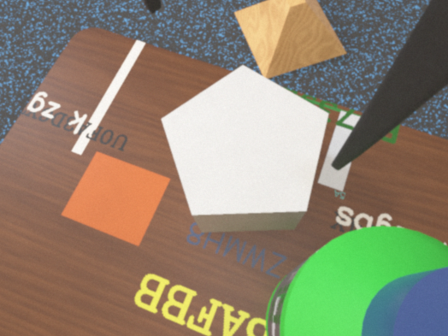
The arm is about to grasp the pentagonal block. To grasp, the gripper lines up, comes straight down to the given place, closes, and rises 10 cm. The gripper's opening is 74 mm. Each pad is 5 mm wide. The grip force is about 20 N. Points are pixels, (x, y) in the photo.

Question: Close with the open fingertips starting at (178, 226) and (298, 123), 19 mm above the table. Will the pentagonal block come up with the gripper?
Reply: No.
